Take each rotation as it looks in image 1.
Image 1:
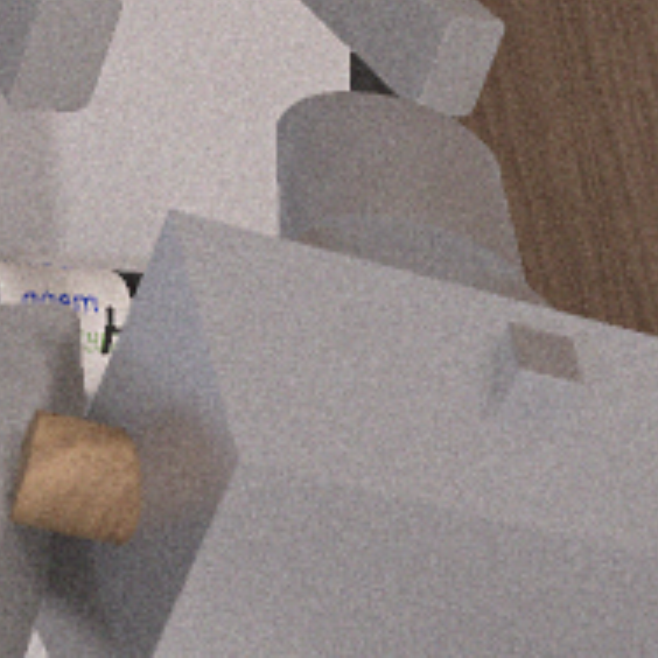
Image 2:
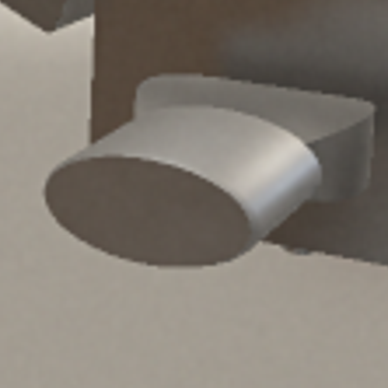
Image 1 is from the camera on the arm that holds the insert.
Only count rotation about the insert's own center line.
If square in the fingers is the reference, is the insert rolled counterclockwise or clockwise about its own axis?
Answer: Clockwise

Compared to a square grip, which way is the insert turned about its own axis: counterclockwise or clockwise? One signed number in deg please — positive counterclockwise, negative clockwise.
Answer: -22
